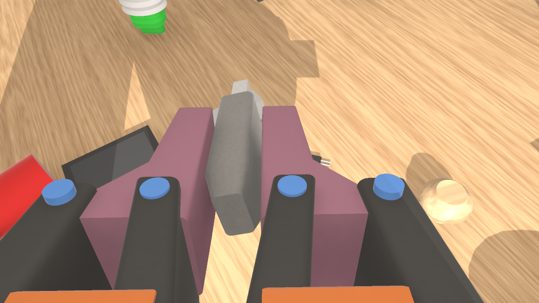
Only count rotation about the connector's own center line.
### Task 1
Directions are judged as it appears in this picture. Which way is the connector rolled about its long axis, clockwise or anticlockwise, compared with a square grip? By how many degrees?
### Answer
12.2° anticlockwise
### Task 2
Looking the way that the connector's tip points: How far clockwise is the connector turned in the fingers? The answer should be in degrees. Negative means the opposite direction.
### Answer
-12.2
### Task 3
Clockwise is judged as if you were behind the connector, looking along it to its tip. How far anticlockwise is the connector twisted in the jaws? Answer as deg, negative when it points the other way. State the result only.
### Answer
12.2
